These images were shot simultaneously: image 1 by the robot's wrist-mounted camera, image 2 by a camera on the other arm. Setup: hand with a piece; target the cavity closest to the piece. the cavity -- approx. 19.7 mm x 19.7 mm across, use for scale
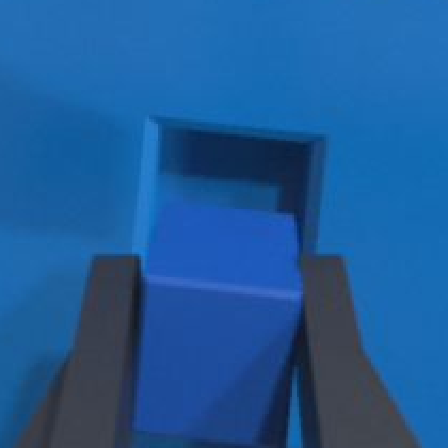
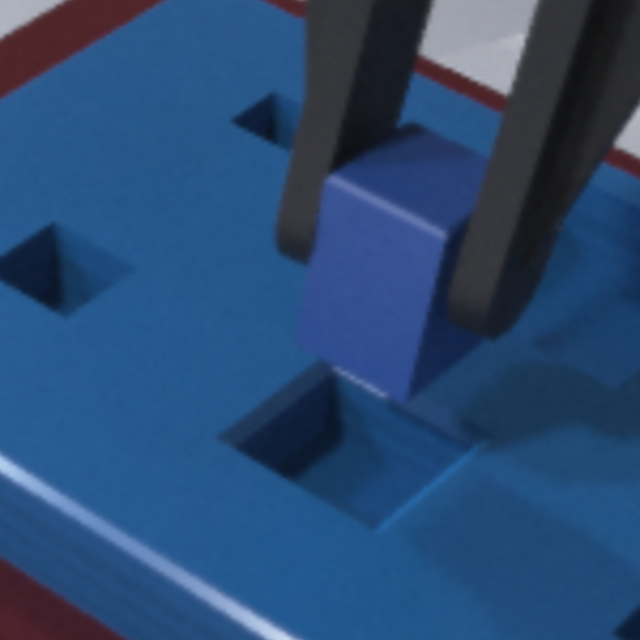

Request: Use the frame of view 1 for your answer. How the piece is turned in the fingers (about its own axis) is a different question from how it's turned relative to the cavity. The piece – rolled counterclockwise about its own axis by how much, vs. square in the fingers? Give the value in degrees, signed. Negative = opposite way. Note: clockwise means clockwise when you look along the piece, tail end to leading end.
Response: -6

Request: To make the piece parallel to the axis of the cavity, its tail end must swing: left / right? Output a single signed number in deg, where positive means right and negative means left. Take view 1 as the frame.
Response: 0

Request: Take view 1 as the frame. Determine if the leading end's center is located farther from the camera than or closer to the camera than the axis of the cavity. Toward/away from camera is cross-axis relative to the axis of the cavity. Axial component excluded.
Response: Farther

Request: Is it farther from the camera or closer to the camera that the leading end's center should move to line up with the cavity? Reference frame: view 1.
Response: Closer
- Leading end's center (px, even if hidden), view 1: (222, 271)
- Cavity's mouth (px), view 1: (227, 215)
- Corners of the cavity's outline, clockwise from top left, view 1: (157, 129), (313, 146), (297, 302), (141, 284)
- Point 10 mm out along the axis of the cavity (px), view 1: (225, 245)
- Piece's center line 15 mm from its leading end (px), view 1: (217, 330)
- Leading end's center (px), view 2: (387, 346)
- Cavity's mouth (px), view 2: (356, 437)
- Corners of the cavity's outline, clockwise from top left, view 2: (235, 437), (337, 359), (477, 436), (376, 520)
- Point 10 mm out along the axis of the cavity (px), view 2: (372, 367)
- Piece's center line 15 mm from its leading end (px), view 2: (414, 231)
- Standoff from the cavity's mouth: 11.6 mm
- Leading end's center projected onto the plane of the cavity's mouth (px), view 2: (368, 427)
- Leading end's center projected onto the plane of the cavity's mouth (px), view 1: (225, 234)
